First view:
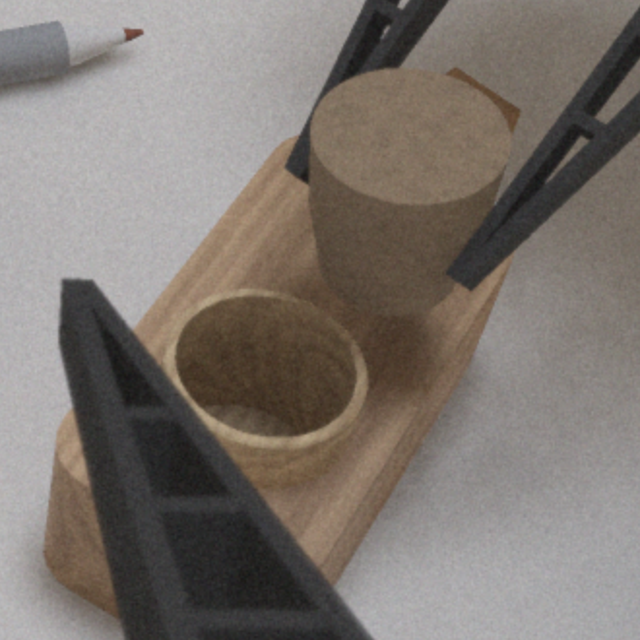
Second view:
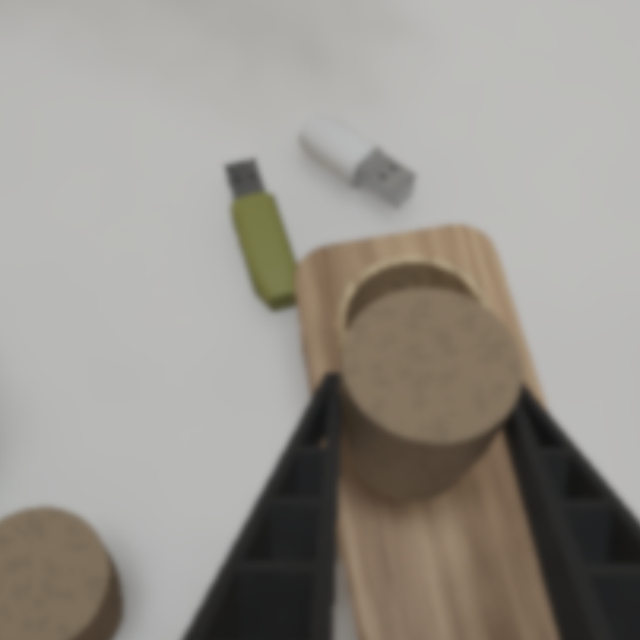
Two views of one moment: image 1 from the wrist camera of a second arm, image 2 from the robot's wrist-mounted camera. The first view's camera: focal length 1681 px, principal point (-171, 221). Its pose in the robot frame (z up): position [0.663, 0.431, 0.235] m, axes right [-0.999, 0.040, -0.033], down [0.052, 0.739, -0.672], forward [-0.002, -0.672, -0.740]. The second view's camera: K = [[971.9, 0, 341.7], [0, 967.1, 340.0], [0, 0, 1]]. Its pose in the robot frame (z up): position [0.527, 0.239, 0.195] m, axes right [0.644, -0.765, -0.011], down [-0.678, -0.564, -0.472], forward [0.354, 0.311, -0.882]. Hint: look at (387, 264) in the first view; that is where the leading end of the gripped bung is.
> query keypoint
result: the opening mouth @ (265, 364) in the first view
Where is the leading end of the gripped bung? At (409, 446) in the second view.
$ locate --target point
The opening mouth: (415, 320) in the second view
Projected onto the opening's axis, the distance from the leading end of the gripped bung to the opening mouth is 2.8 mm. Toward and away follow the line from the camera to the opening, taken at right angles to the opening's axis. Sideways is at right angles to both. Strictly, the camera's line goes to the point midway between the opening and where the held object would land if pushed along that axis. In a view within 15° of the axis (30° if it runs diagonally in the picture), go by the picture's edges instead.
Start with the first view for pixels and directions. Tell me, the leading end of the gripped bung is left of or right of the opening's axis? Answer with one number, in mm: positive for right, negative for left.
12.5
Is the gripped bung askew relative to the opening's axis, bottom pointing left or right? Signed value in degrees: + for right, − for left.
5
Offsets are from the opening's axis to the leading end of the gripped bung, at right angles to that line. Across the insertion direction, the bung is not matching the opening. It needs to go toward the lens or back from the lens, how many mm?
Toward the lens, 22.8 mm.
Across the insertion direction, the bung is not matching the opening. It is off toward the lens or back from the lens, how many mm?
Back from the lens, 22.8 mm.
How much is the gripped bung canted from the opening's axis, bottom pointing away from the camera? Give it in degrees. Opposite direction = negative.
2
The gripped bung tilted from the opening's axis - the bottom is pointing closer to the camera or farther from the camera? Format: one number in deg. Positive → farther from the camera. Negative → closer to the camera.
2
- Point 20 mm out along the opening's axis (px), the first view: (288, 274)
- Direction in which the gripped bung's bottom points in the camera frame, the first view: [0.14, 0.66, 0.73]
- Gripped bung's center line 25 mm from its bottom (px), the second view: (429, 370)
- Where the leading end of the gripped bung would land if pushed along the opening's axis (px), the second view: (409, 452)
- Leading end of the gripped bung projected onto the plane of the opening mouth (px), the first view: (383, 276)
